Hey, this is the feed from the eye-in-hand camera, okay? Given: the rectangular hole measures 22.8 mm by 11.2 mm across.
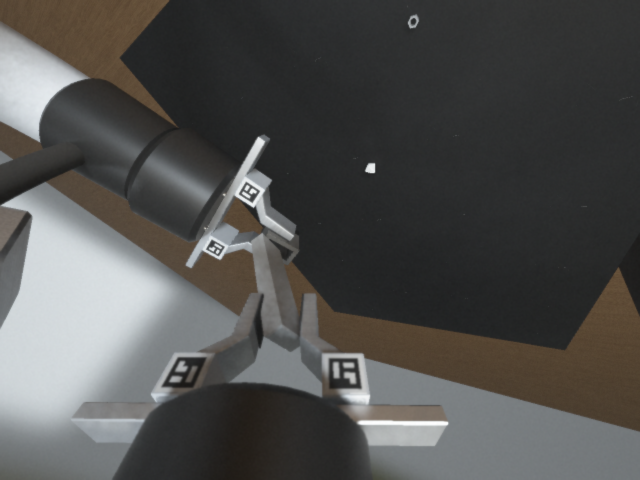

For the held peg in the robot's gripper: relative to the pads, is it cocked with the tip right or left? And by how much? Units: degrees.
left, 18°

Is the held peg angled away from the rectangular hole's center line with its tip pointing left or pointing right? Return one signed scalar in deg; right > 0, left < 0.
-13

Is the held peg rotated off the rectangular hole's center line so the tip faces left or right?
left

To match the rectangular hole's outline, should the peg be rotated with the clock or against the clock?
against

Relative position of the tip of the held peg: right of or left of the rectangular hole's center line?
left

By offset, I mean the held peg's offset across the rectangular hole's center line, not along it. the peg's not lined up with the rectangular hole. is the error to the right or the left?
to the left

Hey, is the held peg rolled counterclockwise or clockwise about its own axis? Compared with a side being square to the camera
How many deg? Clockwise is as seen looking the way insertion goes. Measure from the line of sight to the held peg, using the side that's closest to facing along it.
counterclockwise, 28°

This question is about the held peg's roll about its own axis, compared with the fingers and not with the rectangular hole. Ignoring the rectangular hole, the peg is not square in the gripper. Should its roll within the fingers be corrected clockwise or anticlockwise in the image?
Clockwise

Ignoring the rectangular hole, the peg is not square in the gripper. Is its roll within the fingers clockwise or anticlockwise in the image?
Anticlockwise

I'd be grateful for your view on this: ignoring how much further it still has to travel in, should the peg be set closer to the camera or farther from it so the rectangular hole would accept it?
farther

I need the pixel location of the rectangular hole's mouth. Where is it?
(278, 250)

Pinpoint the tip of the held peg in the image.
(265, 245)

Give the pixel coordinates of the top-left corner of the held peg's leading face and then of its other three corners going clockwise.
(252, 240), (262, 233), (278, 249), (269, 256)

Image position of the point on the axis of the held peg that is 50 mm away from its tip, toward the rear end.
(275, 288)

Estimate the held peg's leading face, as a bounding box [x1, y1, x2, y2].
[252, 233, 278, 256]

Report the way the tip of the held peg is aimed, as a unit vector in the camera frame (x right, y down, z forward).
[-0.30, -0.53, 0.79]

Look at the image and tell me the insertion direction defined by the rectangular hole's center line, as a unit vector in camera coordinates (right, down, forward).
[-0.08, -0.52, 0.85]

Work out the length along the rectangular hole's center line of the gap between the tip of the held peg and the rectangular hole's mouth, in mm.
2.7 mm

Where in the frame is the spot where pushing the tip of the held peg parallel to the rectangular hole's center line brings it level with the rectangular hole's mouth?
(266, 243)
